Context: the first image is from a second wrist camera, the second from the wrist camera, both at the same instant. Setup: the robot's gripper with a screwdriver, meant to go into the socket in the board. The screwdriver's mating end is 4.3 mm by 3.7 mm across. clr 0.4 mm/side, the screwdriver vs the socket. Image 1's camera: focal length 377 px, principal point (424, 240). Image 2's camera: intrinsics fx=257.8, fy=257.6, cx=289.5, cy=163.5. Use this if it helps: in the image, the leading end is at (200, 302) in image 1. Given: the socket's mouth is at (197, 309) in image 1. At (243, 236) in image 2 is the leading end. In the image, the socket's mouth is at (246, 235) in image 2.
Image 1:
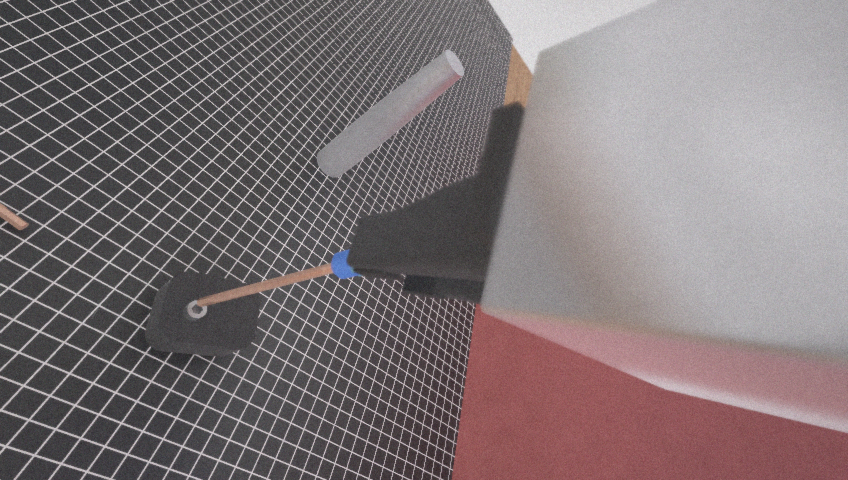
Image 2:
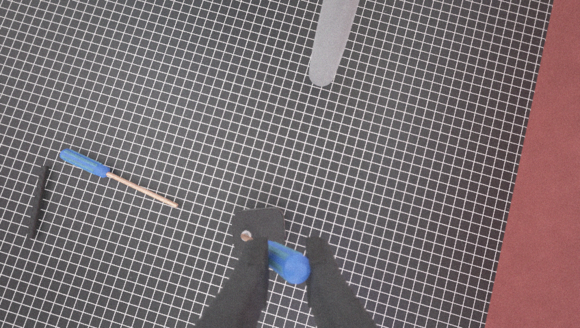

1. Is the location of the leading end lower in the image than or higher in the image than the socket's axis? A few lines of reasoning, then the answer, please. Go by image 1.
Leading end at (200, 302), socket at (197, 309)
Gap along the axis ≈ 6.9 mm
Pushed straight in, it lands at (195, 306)
Its miss has a component of 2.3 px up in the image
Scale that way ≈ 2.04 px/mm
Offset = 2.3 / 2.04 = 1.1 mm
Final answer: higher
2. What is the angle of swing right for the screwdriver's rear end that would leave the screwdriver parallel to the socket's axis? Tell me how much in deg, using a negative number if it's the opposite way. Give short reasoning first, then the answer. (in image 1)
Leading end at (200, 302)
50 mm back along its center line: (283, 280)
If it were straight, that would be at (246, 272)
The difference has a component of 41.4 px right
At about 2.38 px/mm, that's 41.4 / 2.38 = 17.4 mm
Its rear end leans asin(17.4 / 50) = 20° that way, so its leading end points left
Final answer: -20
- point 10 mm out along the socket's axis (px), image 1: (205, 304)
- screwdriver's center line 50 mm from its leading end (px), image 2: (256, 244)
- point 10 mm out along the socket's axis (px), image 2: (244, 238)
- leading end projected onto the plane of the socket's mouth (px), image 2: (244, 234)
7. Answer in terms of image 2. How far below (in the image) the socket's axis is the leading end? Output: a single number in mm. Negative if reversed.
-1.1
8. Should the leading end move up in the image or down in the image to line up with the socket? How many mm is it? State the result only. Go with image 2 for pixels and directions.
down, 1.1 mm
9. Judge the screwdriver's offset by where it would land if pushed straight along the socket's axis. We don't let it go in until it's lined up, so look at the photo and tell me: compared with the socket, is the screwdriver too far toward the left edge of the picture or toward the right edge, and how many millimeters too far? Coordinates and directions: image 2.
Toward the left edge, 1.4 mm
